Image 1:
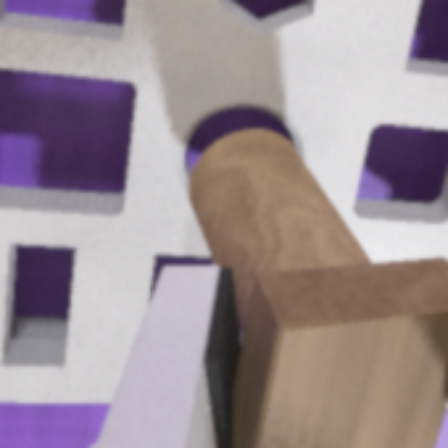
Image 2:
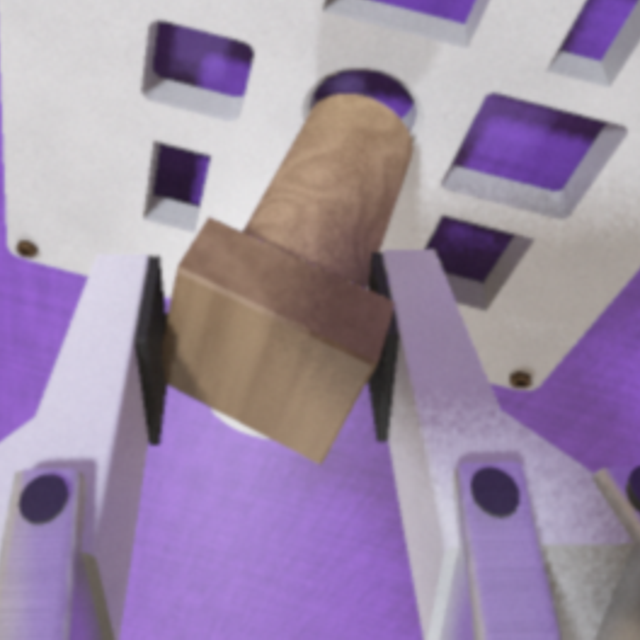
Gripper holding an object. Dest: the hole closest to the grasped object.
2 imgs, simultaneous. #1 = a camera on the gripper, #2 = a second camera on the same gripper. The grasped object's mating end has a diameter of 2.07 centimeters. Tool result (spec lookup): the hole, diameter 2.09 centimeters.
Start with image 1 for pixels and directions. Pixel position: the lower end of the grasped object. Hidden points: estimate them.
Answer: (243, 175)

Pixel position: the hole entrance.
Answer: (241, 161)

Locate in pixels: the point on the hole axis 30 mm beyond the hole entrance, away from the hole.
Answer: (253, 256)

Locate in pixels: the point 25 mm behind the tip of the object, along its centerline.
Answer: (288, 261)

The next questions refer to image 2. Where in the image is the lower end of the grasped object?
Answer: (360, 135)

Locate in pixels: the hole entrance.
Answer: (361, 116)

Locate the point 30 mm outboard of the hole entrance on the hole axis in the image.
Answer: (351, 236)

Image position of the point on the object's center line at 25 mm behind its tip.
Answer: (319, 225)

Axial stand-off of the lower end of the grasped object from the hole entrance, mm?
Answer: 6 mm

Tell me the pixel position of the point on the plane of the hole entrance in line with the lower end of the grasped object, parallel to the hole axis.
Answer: (361, 116)

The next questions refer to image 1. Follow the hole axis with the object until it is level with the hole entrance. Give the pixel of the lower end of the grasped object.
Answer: (241, 161)

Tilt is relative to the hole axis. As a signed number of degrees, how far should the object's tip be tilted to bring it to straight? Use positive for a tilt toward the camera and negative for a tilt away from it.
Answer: -5°

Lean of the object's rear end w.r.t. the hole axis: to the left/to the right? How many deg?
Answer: 12 deg right

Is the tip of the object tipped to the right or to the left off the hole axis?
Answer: Left
